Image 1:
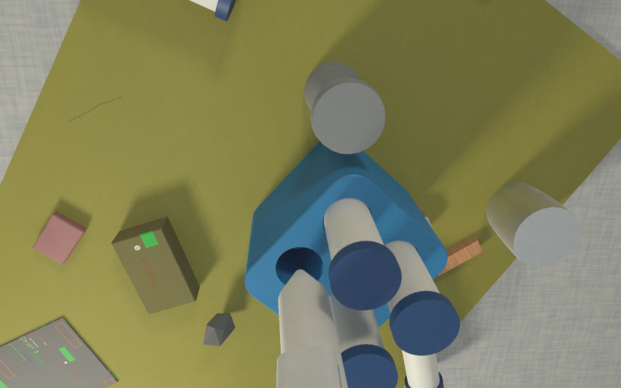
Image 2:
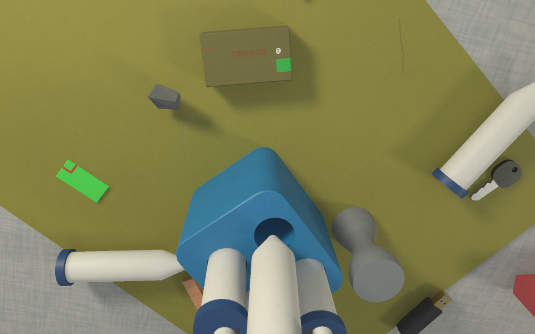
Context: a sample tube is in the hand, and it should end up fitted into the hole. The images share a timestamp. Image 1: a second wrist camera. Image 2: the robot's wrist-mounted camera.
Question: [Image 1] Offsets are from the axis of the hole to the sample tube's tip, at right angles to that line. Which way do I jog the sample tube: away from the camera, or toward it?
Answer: toward
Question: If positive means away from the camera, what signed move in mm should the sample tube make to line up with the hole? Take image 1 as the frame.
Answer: -1.0 mm
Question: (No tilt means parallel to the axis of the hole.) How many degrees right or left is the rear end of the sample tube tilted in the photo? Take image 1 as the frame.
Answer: 2° right.
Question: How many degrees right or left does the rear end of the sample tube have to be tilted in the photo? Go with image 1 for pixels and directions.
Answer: 2° left.
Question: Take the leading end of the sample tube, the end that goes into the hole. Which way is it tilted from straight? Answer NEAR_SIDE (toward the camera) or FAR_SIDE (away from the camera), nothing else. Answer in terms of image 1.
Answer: NEAR_SIDE
